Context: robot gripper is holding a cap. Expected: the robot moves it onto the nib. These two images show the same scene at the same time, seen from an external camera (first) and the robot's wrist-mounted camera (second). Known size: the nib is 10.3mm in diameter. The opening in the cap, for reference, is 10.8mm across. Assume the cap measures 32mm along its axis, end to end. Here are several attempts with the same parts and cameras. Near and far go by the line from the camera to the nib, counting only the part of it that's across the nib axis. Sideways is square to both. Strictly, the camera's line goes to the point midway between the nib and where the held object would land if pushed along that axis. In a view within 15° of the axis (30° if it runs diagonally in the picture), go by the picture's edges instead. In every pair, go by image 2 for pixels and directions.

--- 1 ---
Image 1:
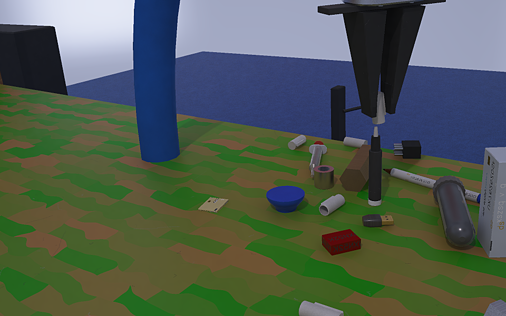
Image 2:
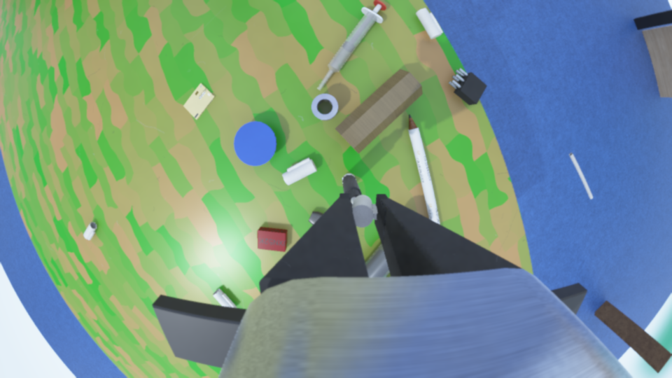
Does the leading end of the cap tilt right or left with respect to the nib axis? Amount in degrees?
5° right

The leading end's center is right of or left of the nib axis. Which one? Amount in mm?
4.5 mm right

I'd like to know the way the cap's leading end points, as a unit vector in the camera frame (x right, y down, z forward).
[0.11, -0.15, 0.98]

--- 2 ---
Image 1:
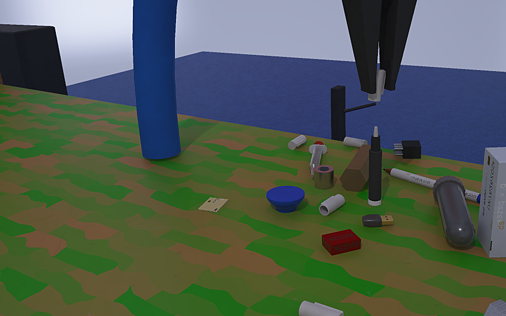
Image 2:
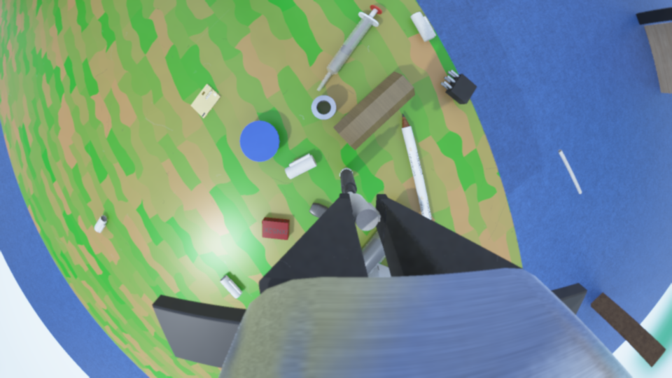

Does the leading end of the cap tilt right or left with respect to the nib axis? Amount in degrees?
9° left

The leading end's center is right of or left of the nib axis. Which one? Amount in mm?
2.1 mm right

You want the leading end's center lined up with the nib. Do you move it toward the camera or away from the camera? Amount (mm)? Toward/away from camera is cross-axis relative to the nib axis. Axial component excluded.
5.3 mm away

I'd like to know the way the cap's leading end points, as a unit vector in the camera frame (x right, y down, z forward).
[-0.15, -0.25, 0.96]

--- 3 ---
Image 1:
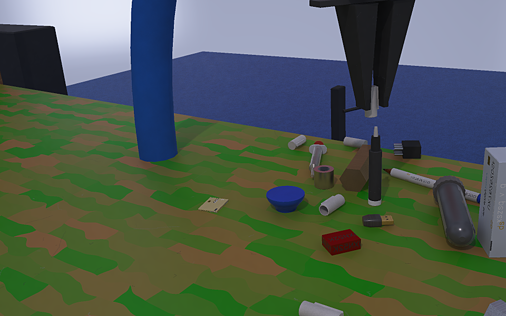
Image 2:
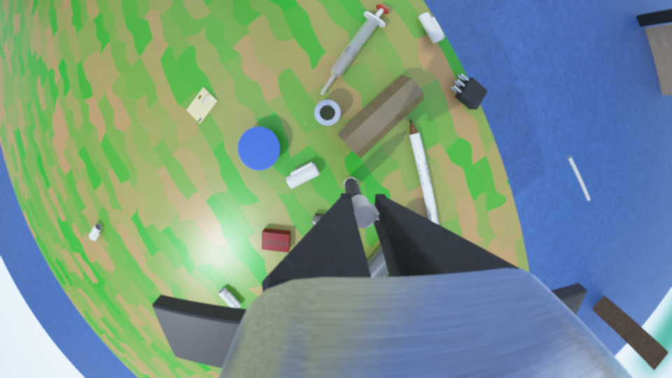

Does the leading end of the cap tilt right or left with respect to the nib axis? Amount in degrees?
1° left

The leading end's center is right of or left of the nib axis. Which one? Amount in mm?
2.3 mm right

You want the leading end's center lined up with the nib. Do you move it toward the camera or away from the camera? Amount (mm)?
8.9 mm away

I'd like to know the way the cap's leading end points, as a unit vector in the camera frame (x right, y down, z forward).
[0.00, -0.17, 0.99]

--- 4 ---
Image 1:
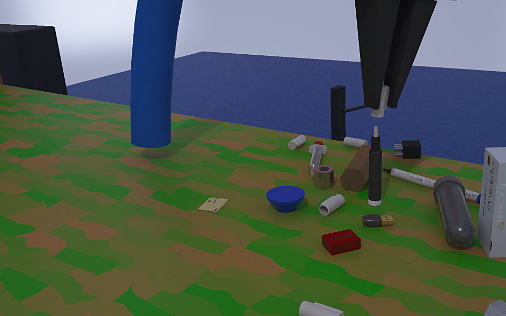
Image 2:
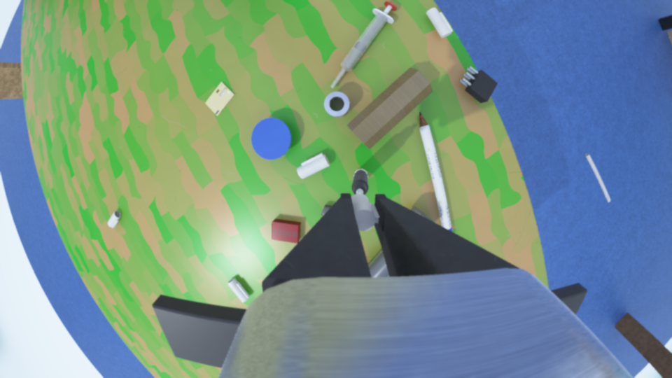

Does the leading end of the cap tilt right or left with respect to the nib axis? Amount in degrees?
6° left

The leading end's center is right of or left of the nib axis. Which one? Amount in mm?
0.0 mm

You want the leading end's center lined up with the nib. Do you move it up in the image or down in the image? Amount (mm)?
2.1 mm up

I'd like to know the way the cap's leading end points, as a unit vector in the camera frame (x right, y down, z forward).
[0.00, -0.26, 0.96]

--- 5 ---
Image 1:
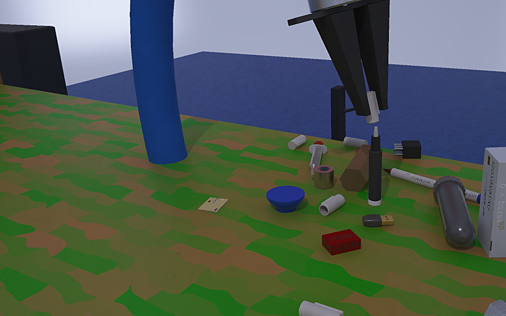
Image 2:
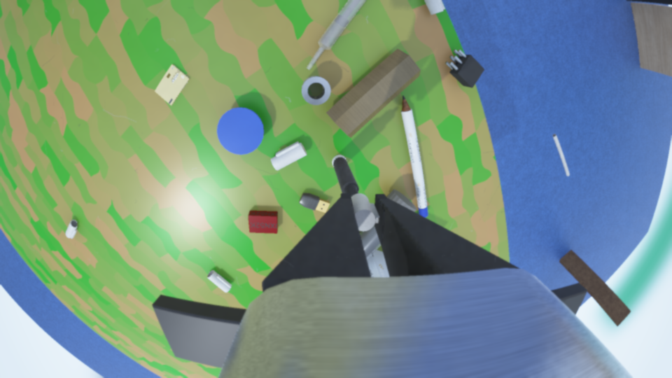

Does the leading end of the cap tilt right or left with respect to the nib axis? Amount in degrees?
3° right

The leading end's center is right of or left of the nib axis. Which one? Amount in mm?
2.5 mm right

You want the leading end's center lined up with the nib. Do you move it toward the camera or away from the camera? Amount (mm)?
5.2 mm away

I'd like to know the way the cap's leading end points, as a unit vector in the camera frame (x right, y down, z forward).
[0.00, -0.26, 0.96]
